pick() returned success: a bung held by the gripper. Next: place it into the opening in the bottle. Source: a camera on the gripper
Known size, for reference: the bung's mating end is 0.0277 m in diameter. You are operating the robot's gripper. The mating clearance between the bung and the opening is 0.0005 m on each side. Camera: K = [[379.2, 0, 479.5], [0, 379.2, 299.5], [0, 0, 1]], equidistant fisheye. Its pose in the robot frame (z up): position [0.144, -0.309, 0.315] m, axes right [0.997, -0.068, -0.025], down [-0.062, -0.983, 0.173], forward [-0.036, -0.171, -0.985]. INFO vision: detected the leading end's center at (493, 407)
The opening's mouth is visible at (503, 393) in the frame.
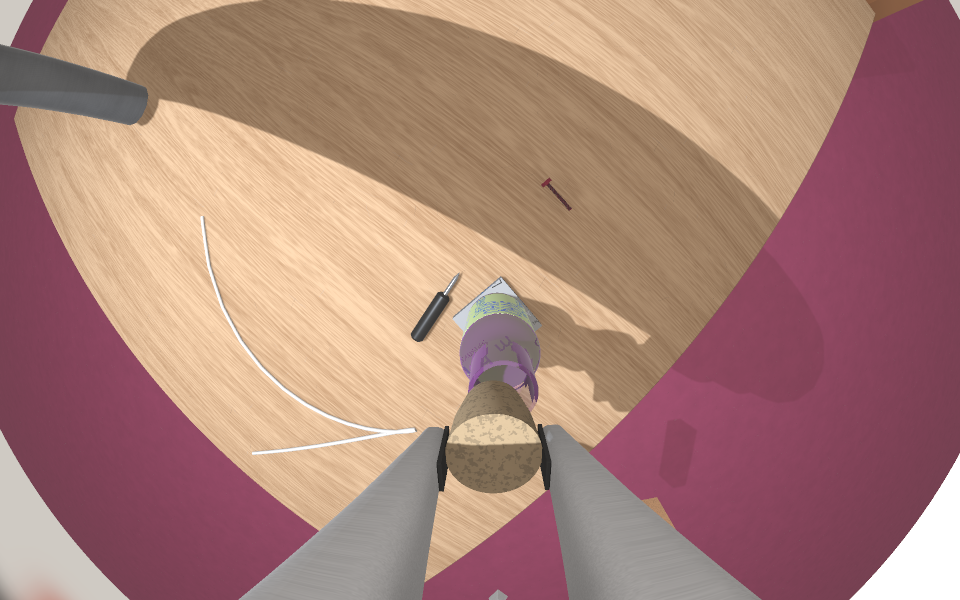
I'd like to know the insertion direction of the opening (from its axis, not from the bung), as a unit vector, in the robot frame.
[0.00, 0.00, -1.00]

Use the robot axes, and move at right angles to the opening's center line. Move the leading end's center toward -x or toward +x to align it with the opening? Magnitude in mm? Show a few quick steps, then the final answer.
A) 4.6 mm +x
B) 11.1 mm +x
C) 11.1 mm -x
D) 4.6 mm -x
Move to the right ≈ 4.6 mm, along [1.00, 0.00, 0.00]
Move further from the camera ≈ 8.1 mm, along [0.00, -1.00, 0.00]
x: 4.6 × 1.0 + 8.1 × 0.0 = 4.6 mm
Final answer: A

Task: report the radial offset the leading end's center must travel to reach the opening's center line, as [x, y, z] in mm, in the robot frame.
[4.6, -8.1, 0.0]

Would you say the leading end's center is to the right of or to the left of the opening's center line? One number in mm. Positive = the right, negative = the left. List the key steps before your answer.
Leading end at (493, 407), opening at (503, 393)
Gap along the axis ≈ 30.0 mm
Pushed straight in, it lands at (492, 378)
Its miss has a component of 10.1 px to the left
Scale that way ≈ 2.19 px/mm
Offset = 10.1 / 2.19 = 4.6 mm
Final answer: -4.6

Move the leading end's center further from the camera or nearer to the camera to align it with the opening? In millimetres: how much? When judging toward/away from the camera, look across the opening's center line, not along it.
further, 8.1 mm

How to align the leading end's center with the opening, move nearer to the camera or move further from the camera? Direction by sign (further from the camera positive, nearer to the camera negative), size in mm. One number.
8.1
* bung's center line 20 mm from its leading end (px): (493, 433)
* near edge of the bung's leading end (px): (491, 380)
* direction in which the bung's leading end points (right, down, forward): [0.02, -0.17, 0.98]
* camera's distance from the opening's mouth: 17.7 cm
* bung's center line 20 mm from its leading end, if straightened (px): (493, 433)
